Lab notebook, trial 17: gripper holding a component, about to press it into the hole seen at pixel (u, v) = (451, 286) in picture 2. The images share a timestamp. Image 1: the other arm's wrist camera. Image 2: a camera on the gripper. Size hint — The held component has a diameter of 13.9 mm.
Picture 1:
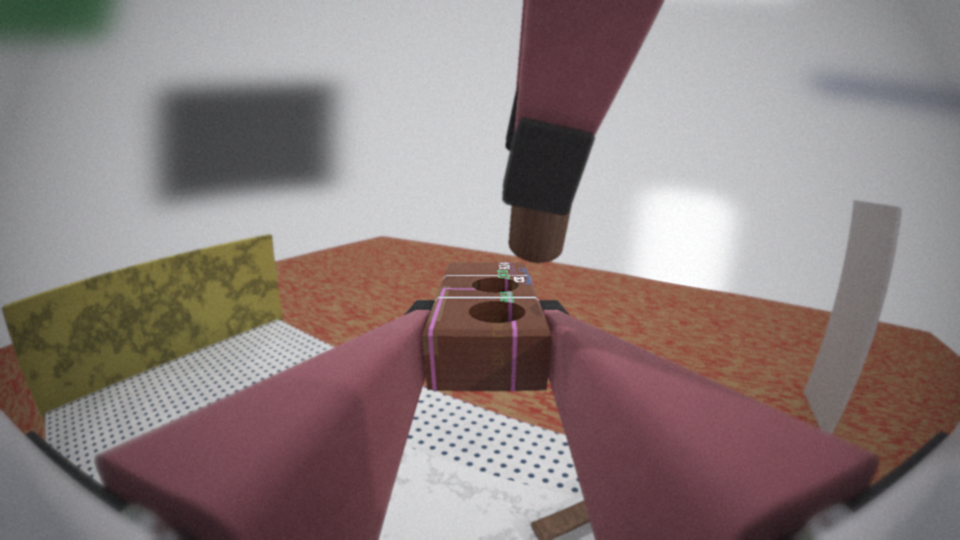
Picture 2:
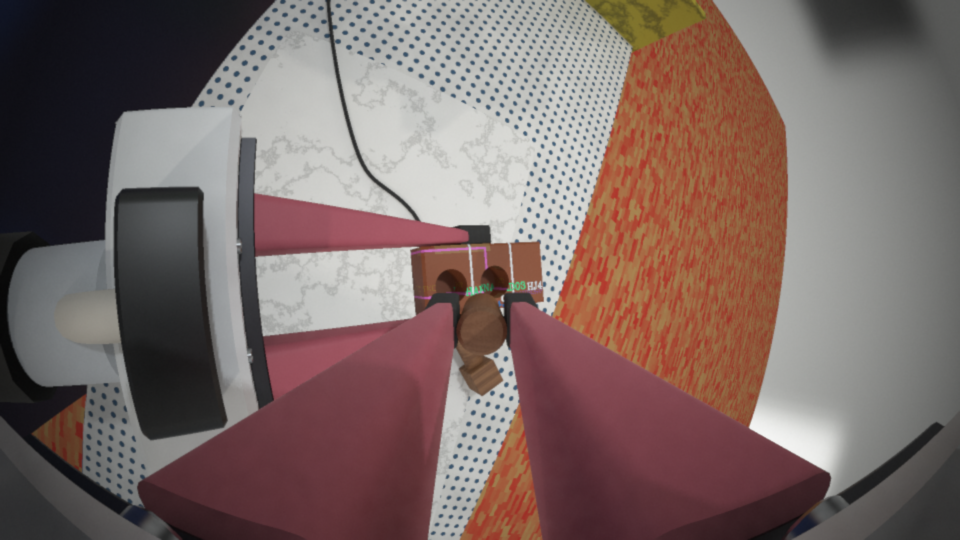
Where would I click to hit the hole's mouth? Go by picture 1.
(497, 311)
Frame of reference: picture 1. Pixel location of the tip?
(535, 247)
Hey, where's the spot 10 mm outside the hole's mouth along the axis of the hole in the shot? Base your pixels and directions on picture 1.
(497, 272)
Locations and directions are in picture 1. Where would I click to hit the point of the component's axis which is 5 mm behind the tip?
(537, 232)
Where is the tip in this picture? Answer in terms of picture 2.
(481, 310)
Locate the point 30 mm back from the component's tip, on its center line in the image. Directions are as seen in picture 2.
(481, 325)
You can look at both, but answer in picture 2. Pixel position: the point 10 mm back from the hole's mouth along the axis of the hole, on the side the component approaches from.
(461, 286)
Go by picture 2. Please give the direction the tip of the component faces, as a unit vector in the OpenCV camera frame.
[-0.02, -0.04, 1.00]
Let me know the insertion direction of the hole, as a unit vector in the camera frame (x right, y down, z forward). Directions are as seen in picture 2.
[-0.47, 0.02, 0.88]
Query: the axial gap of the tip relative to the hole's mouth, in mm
14.9 mm
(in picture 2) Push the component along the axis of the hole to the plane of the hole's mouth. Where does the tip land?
(465, 308)
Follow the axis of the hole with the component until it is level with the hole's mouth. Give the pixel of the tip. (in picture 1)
(533, 303)
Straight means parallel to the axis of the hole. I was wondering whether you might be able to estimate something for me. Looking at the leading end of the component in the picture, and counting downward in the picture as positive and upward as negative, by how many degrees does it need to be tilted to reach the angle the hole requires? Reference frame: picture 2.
+7°
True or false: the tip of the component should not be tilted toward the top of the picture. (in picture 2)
True
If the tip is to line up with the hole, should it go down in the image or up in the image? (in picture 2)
up
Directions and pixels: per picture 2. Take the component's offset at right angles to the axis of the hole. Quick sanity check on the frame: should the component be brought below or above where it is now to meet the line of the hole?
Above
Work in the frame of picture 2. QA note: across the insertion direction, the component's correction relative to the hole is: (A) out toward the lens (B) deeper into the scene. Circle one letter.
A
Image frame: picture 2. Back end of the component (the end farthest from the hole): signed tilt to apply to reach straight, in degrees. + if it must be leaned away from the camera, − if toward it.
27°
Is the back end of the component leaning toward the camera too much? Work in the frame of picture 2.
Yes
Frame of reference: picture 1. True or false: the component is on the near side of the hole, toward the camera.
False
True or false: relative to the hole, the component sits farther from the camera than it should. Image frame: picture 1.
True
